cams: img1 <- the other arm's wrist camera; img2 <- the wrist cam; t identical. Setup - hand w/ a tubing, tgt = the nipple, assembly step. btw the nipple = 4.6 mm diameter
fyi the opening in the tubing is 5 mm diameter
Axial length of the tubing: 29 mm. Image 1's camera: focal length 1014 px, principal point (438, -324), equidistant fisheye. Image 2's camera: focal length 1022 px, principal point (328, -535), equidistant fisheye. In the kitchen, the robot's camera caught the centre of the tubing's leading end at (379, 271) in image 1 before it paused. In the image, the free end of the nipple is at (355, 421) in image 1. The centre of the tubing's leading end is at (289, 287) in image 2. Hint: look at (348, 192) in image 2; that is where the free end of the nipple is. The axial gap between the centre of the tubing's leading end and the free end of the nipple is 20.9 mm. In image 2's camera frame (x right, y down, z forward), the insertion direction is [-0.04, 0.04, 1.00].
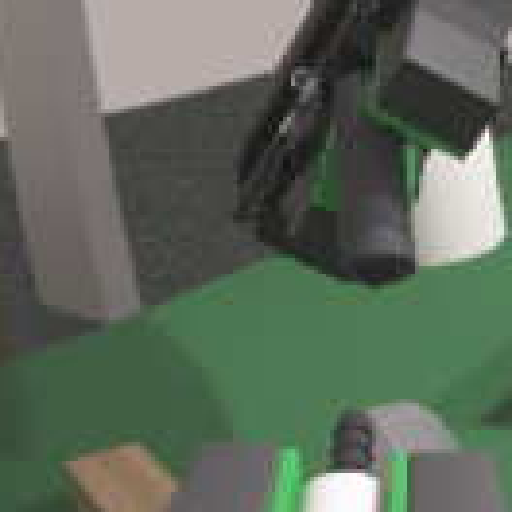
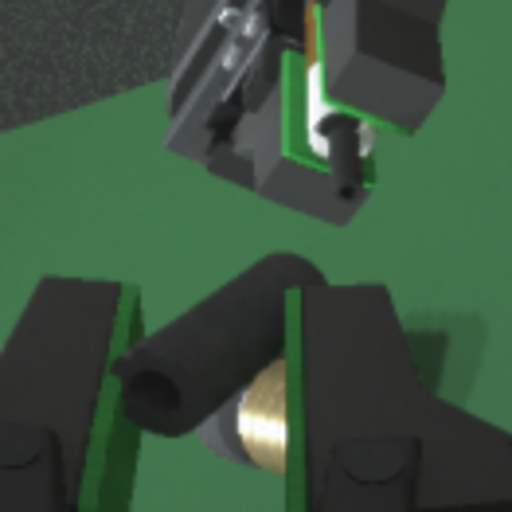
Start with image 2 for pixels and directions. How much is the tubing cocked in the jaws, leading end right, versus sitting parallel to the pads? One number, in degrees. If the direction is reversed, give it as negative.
+22.3
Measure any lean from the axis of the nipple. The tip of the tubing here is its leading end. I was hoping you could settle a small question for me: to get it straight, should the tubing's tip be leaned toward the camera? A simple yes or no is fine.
Yes
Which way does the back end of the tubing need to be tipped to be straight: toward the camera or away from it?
The back end needs to be tipped away from the camera.
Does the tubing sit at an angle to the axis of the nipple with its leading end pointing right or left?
right
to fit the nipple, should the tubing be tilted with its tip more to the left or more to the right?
left
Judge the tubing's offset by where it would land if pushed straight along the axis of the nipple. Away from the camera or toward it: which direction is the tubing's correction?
Away from the camera.
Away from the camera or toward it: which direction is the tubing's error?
Toward the camera.
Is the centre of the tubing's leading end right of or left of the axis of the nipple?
left
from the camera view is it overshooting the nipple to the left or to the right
to the left
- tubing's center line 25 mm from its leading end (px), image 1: (367, 115)
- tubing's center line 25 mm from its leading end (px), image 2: (179, 375)
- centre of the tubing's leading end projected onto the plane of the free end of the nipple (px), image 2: (289, 181)
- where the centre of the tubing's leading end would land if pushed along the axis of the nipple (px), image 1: (369, 372)
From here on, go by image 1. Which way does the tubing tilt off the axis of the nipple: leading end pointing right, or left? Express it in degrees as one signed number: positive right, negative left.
+9.0
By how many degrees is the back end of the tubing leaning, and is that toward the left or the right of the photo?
9.0°, toward the left.
